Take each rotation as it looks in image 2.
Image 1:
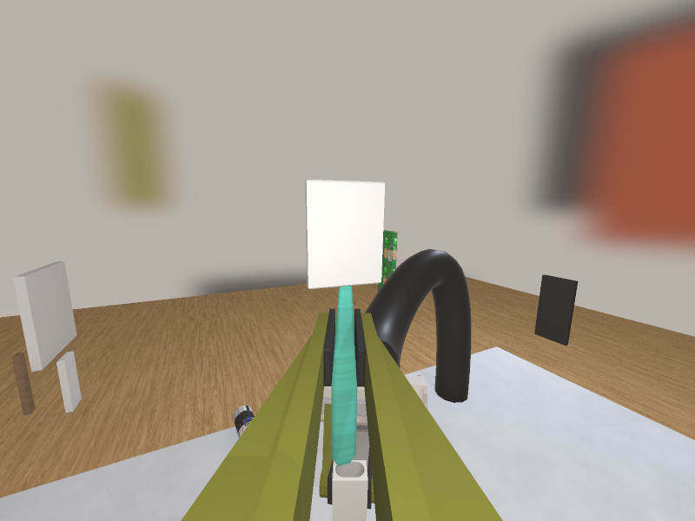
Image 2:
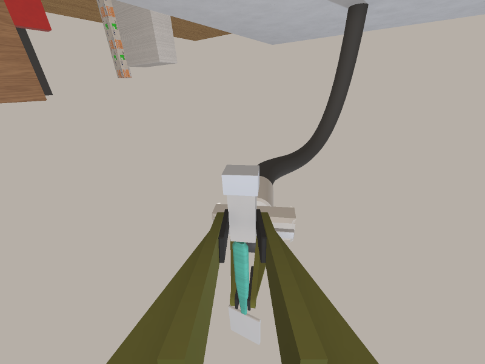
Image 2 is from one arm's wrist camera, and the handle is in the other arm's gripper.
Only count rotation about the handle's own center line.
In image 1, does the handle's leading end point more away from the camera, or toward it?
Away

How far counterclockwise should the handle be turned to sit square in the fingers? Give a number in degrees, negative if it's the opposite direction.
18

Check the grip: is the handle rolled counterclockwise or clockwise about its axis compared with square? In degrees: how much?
Clockwise, 18°
